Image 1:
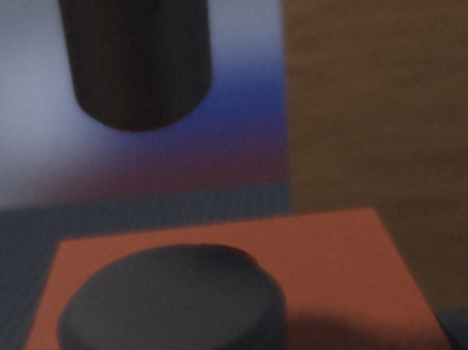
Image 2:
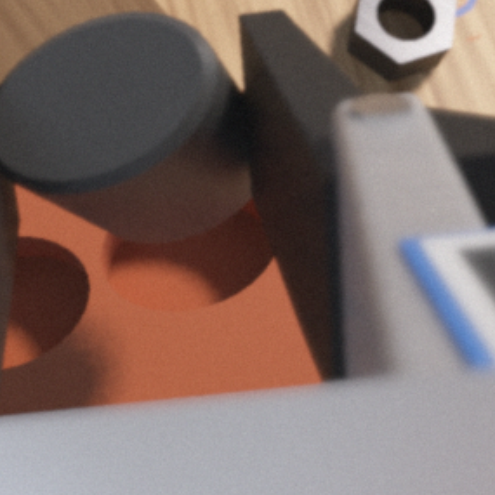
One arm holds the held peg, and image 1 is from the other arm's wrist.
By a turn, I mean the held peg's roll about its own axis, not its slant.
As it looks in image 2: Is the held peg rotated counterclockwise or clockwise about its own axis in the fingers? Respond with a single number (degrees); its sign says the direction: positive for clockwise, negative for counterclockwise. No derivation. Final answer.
-12

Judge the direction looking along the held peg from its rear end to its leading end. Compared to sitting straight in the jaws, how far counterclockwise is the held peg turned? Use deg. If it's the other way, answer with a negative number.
12

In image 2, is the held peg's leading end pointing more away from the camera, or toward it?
Away

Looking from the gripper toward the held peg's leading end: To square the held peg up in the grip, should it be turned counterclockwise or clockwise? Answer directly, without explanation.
Clockwise
